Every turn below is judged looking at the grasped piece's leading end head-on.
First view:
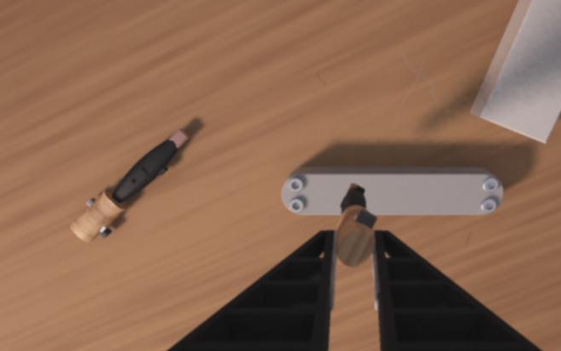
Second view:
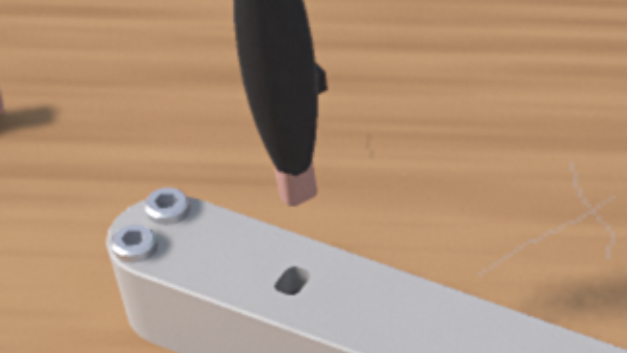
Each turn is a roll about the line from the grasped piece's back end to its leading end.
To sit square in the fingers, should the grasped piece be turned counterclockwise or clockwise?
clockwise
